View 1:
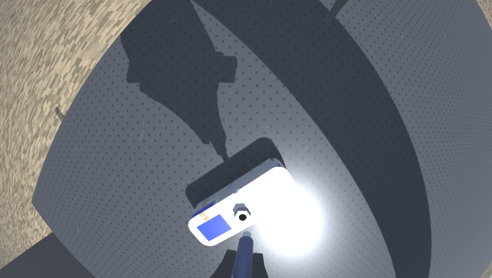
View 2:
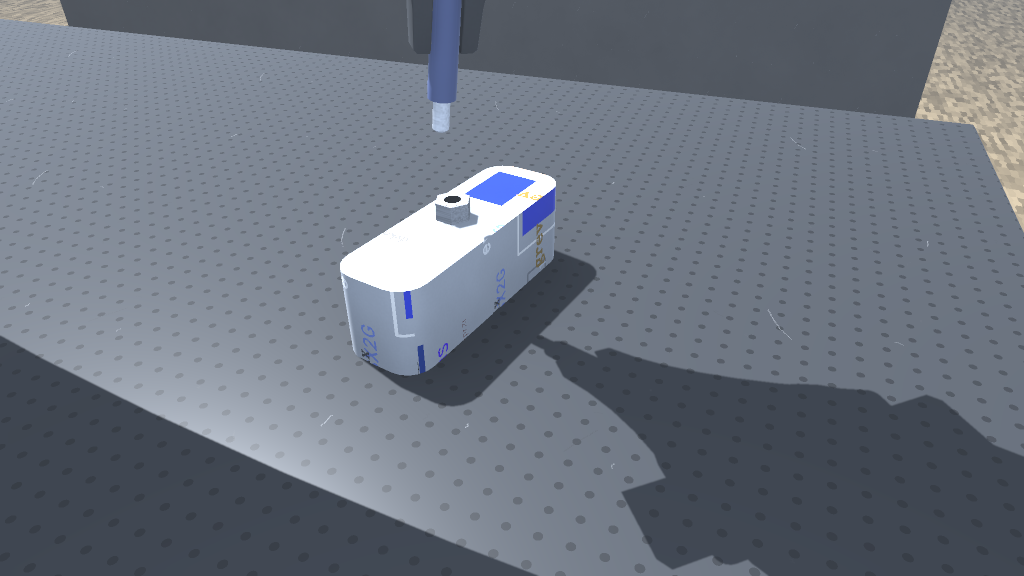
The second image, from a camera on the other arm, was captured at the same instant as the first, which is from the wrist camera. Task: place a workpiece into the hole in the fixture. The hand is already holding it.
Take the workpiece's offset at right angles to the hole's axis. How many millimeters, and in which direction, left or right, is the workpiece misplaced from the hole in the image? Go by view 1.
3.0 mm, right
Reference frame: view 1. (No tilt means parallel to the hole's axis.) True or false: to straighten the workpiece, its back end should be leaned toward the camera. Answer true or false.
false
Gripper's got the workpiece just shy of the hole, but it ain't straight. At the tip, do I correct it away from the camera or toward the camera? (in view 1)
Toward
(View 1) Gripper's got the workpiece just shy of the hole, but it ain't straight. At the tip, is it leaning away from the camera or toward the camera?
Away
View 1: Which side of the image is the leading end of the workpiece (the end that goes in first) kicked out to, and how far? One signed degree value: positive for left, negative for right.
-4°
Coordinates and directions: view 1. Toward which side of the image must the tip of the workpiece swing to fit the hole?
Left
